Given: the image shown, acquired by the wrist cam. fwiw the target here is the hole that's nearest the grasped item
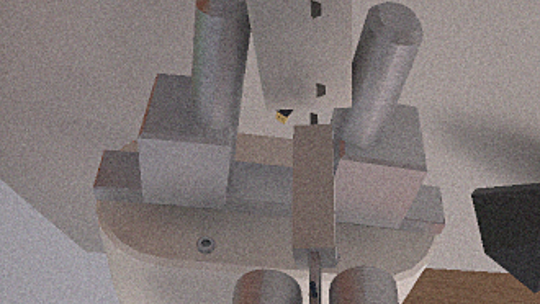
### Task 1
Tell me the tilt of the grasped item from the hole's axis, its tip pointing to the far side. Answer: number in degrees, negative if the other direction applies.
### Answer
-3

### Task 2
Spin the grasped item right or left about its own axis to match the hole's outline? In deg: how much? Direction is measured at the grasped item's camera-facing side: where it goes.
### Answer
Unclear from this view: somewhere between 5 deg left and 25 deg right. A closer look or another angle would help.

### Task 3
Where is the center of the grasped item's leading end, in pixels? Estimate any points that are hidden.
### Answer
(314, 118)

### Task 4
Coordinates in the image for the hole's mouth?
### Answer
(320, 90)

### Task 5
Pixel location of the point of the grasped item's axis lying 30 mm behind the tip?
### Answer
(314, 251)

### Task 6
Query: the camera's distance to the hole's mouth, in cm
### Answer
12.4 cm

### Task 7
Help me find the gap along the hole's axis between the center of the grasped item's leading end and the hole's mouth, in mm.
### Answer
7.7 mm

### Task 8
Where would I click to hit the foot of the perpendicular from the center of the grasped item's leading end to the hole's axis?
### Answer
(321, 117)

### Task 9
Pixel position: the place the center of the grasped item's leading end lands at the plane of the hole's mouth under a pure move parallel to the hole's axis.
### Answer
(314, 90)
